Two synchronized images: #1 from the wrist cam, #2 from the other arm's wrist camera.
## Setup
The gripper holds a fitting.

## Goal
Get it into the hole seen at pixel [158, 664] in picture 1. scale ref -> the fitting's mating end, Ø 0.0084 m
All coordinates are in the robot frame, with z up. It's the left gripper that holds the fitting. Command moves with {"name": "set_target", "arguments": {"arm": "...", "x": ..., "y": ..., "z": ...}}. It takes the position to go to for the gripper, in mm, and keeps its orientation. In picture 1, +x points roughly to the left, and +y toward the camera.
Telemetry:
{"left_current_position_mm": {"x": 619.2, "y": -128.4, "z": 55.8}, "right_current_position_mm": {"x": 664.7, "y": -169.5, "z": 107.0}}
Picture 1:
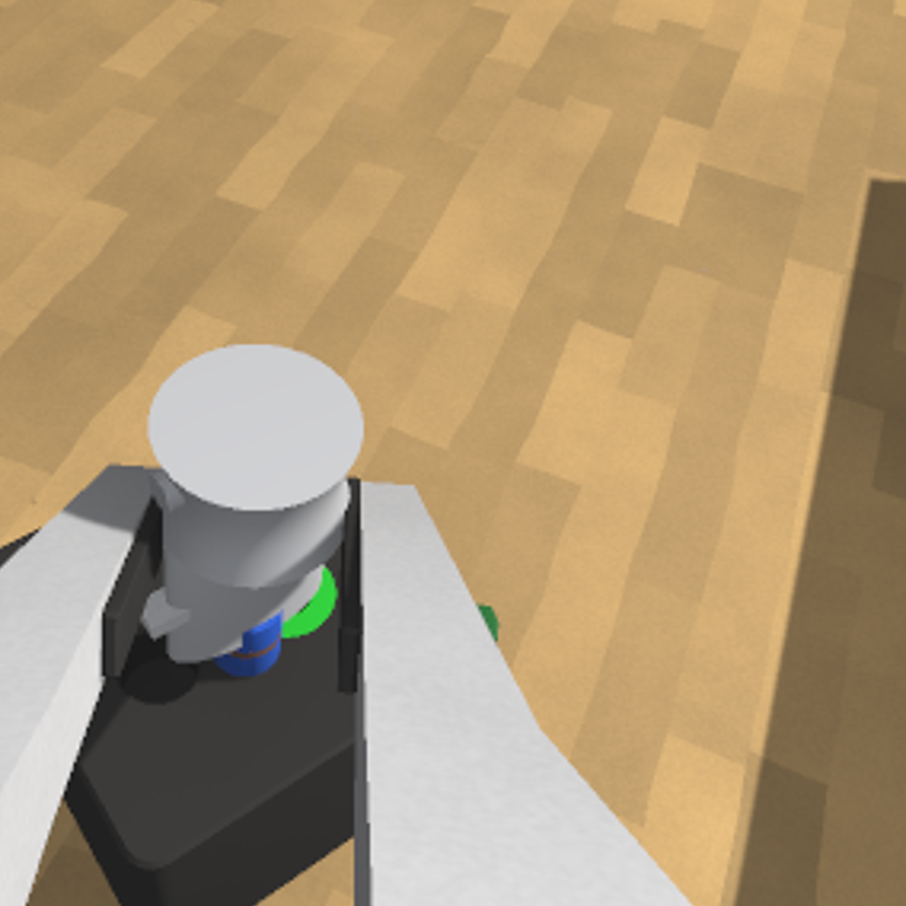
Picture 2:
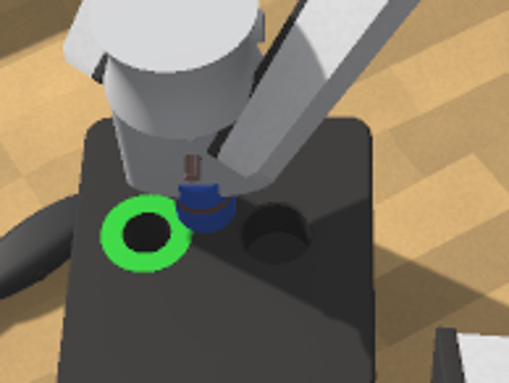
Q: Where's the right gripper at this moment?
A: {"x": 664.7, "y": -169.5, "z": 107.0}

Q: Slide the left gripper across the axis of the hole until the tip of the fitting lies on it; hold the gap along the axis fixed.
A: {"name": "set_target", "arguments": {"arm": "left", "x": 629.2, "y": -125.7, "z": 55.8}}

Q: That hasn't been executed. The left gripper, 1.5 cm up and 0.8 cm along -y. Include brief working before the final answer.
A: Now at {"x": 619.2, "y": -128.4, "z": 55.8}
Move by {"x": 0.0, "y": -8.0, "z": 15.0}
x: 619.2 + 0.0 = 619.2
y: -128.4 - 8.0 = -136.4
z: 55.8 + 15.0 = 70.8
Answer: {"name": "set_target", "arguments": {"arm": "left", "x": 619.2, "y": -136.4, "z": 70.8}}
